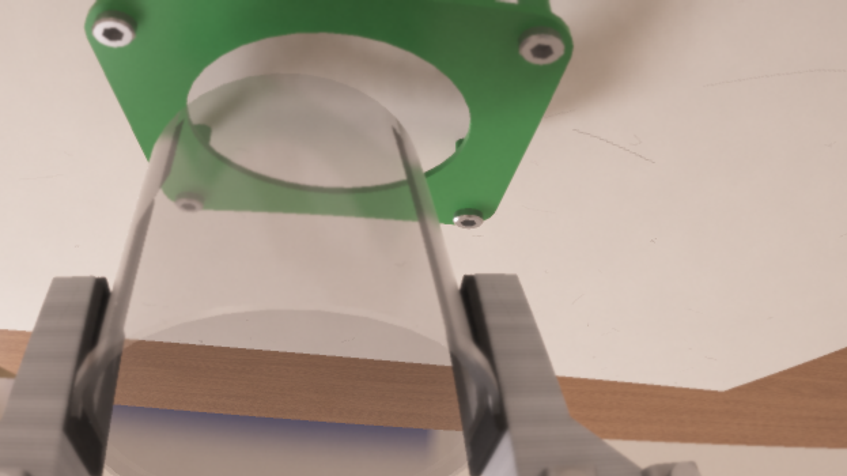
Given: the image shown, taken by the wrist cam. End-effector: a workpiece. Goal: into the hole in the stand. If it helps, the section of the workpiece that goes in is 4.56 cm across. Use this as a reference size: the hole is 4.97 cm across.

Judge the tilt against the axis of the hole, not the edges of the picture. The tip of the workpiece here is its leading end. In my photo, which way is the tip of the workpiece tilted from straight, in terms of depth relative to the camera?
Away from the camera

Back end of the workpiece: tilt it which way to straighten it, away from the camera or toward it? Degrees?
Away from the camera, 22°

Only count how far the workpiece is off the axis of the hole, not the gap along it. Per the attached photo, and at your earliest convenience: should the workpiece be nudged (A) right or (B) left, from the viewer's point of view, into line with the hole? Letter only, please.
A

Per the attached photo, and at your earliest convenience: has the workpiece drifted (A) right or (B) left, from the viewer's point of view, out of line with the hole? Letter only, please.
B

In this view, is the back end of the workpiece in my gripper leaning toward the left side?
No

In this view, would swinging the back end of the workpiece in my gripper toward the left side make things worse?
No
